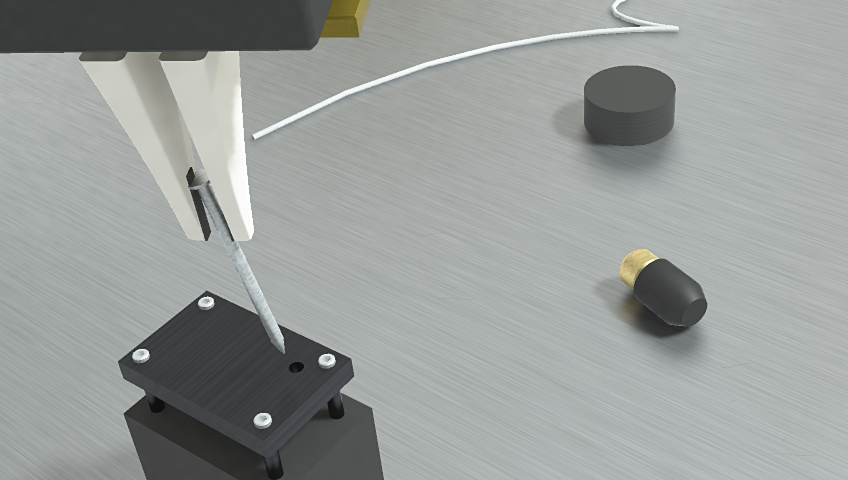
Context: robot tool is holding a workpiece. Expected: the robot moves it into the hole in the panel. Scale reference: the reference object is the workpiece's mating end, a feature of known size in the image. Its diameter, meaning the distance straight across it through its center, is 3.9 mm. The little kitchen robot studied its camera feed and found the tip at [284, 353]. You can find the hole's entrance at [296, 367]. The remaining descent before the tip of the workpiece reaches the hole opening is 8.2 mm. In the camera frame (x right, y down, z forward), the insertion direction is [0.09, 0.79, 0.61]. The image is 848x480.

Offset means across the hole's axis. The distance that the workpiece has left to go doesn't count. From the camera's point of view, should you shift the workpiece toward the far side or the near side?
The far side
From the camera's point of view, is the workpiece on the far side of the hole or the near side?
The near side
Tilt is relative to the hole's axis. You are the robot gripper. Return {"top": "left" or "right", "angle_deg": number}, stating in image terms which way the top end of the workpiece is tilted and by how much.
{"top": "left", "angle_deg": 10.5}
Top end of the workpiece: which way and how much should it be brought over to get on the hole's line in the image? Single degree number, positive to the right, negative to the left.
10.5°
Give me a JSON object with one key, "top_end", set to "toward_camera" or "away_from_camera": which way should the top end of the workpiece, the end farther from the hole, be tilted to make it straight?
{"top_end": "toward_camera"}
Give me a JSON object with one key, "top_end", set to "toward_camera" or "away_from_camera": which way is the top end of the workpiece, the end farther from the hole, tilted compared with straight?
{"top_end": "away_from_camera"}
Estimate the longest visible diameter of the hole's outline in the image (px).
16
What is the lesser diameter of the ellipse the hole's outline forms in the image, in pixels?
11
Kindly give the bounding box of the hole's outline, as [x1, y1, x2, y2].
[288, 361, 304, 372]
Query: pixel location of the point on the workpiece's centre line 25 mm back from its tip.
[254, 292]
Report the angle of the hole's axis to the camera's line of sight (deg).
47.2
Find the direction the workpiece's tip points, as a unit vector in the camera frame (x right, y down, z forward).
[0.28, 0.78, 0.56]
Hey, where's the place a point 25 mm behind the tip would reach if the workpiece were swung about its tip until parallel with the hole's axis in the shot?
[270, 292]
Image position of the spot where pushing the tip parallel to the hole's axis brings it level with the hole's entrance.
[288, 372]
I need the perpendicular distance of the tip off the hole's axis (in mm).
3
